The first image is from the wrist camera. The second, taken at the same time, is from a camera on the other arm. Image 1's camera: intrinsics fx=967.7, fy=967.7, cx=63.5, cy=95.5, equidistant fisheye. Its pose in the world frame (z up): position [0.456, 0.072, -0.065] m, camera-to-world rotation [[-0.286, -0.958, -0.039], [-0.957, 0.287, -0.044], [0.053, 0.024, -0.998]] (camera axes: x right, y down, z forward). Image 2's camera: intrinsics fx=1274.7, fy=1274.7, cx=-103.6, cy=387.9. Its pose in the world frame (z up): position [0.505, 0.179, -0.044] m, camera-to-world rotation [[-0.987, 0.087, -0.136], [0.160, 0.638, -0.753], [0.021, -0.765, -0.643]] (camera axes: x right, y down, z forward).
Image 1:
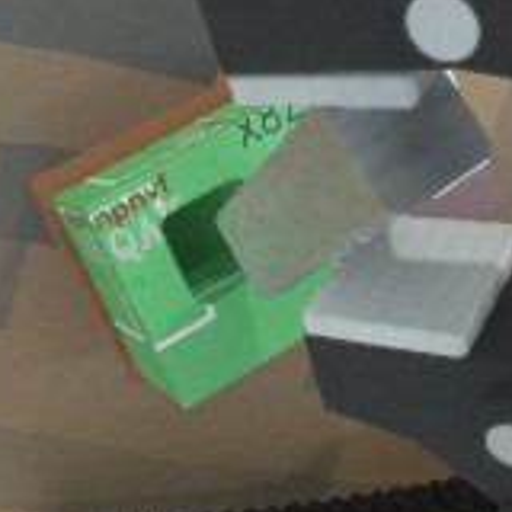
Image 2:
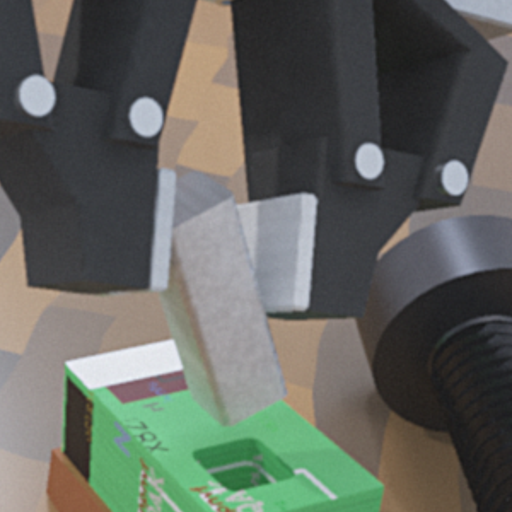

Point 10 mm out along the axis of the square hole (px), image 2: (250, 404)
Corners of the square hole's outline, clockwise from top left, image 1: (155, 220), (242, 171), (283, 260), (199, 311)
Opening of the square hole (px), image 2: (242, 463)
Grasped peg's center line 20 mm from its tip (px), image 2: (204, 281)
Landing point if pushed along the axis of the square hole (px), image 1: (242, 228)
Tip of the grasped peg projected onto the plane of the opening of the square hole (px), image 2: (231, 453)
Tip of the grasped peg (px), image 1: (279, 236)

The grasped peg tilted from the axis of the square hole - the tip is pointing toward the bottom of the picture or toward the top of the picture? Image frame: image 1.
Down

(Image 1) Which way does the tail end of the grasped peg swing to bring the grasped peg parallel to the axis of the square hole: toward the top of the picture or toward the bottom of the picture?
Down

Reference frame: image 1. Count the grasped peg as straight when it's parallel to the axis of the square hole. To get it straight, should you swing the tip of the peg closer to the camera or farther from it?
closer

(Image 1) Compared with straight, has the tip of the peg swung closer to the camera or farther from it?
farther
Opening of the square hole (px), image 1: (221, 241)

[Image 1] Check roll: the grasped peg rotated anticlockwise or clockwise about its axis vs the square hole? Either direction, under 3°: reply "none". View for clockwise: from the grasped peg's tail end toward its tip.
none
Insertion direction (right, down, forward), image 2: [0.04, 0.86, 0.51]
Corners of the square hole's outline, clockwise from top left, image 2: (187, 451), (255, 435), (300, 476), (229, 493)
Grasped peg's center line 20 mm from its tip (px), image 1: (347, 178)

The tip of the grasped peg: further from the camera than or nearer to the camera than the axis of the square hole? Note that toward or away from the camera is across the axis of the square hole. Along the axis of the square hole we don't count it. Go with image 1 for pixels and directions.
Further

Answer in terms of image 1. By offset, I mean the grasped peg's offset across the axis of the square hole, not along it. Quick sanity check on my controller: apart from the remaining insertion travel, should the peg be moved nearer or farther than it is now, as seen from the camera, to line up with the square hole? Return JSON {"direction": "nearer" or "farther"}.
{"direction": "nearer"}
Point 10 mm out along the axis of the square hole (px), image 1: (256, 250)
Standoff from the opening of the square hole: 10.1 mm
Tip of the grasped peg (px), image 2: (238, 394)
